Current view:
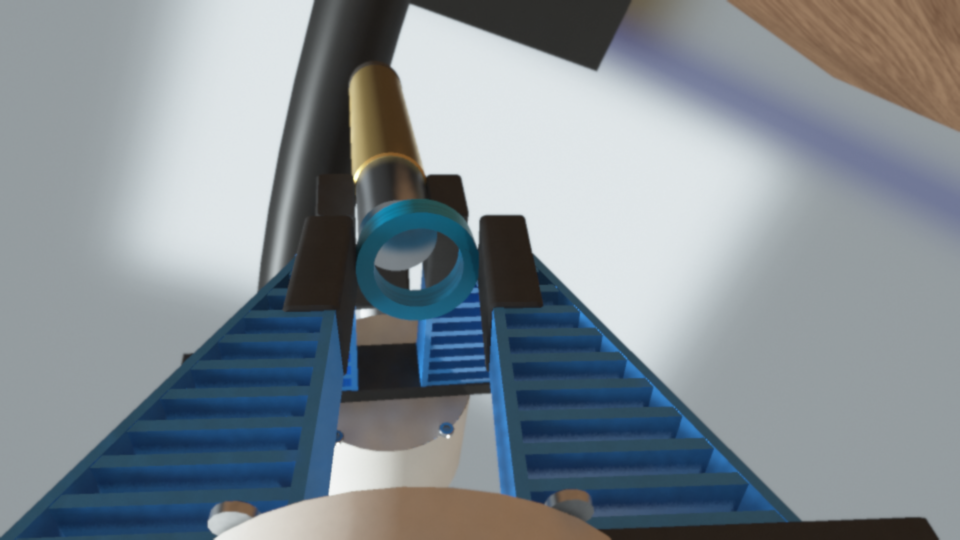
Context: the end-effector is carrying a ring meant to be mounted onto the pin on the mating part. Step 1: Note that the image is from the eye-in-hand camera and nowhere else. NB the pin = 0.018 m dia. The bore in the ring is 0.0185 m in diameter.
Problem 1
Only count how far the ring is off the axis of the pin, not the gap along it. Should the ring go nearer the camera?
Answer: No
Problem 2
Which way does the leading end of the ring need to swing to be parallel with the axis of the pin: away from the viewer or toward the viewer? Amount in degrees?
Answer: 0°
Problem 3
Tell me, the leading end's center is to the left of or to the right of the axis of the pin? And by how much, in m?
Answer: 0.0033 m right
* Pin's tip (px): (397, 236)
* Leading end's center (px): (416, 252)
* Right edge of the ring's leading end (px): (474, 243)
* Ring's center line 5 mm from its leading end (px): (418, 264)
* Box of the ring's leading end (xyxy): [355, 198, 474, 303]
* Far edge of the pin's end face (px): (403, 269)
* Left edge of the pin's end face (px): (358, 242)
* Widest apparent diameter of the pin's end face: 79 px
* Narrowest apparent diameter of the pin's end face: 70 px
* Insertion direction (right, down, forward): [-0.17, -0.50, 0.85]
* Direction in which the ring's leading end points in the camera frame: [-0.17, -0.50, 0.85]
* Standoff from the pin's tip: 0.0118 m
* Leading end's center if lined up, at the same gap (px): (401, 261)
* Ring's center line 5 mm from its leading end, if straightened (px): (418, 264)
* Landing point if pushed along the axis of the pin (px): (411, 228)
